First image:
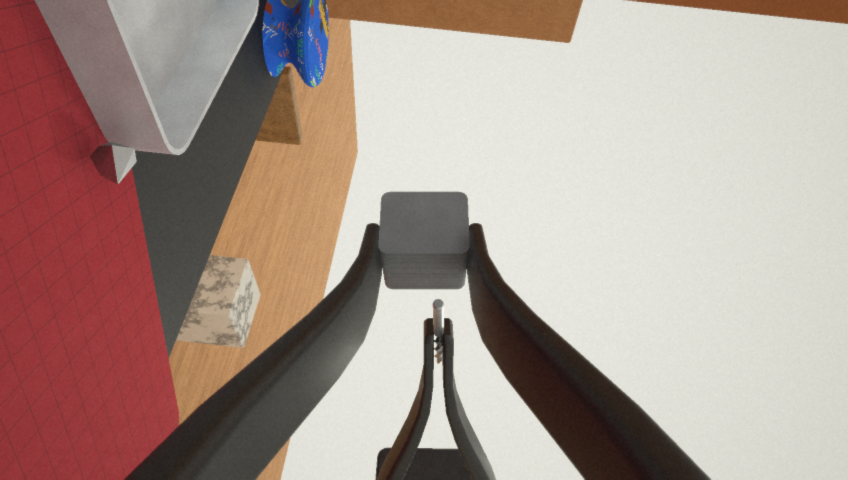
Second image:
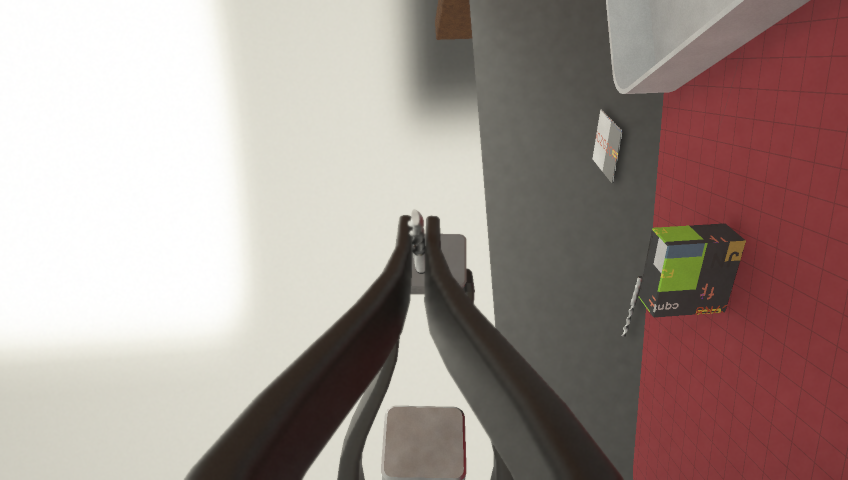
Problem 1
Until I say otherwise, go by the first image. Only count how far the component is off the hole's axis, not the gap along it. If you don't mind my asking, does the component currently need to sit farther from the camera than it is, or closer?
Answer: farther
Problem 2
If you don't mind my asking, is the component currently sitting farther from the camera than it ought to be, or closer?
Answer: closer
